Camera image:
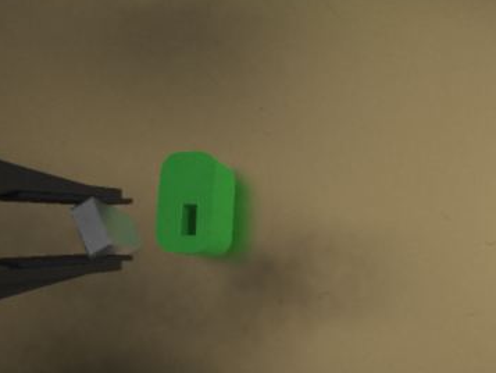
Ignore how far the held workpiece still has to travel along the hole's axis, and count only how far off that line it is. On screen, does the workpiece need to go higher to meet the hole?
Yes
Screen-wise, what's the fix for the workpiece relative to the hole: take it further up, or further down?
Take it further up on the screen.
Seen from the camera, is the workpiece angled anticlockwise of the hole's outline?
Yes
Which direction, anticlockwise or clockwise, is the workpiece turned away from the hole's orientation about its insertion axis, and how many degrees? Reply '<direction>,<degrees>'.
anticlockwise,28
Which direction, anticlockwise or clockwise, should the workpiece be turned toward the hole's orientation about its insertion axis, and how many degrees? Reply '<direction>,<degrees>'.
clockwise,28
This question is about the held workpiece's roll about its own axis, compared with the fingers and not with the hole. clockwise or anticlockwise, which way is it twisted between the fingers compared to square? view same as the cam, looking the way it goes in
anticlockwise
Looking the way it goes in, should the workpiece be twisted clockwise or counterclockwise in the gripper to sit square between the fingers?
It should be twisted clockwise in the gripper.
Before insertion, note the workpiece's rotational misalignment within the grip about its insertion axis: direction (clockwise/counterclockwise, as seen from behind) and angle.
Counterclockwise, 26°
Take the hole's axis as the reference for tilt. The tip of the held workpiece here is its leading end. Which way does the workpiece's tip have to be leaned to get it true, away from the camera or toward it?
Toward
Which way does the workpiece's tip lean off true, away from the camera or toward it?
Away
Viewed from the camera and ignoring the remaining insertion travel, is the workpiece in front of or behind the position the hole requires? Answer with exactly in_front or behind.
behind
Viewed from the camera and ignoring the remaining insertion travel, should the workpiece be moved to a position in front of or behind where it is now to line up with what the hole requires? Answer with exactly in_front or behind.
in_front
